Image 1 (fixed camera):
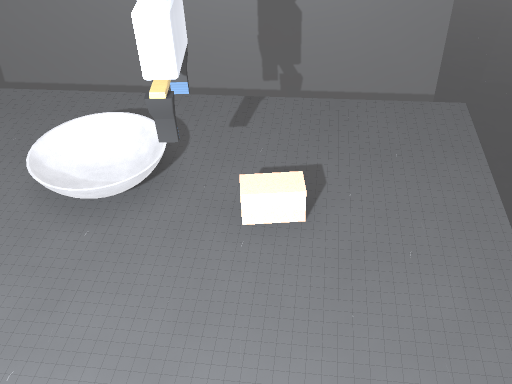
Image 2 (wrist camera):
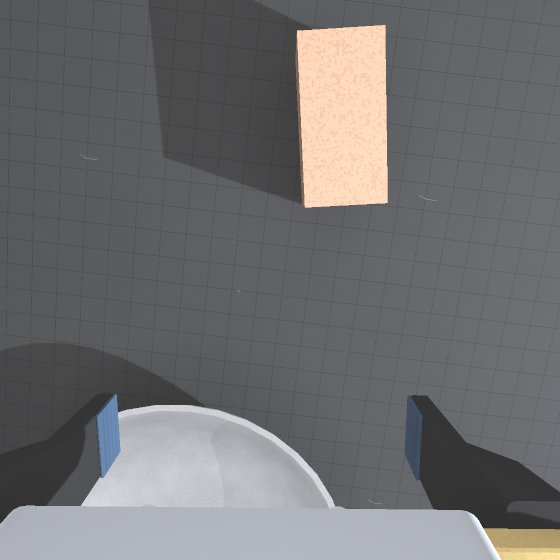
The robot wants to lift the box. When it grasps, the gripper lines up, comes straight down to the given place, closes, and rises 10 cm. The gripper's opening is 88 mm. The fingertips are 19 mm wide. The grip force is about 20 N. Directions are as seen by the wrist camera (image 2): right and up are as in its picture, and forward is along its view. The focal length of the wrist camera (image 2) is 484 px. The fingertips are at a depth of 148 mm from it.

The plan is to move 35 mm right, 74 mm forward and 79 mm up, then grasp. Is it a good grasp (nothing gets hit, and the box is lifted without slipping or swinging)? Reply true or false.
true

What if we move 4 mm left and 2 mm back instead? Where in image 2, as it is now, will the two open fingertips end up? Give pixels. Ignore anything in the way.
(103, 425) and (395, 427)

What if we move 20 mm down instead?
(118, 486) and (405, 489)

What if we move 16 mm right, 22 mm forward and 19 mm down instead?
(186, 457) and (436, 459)
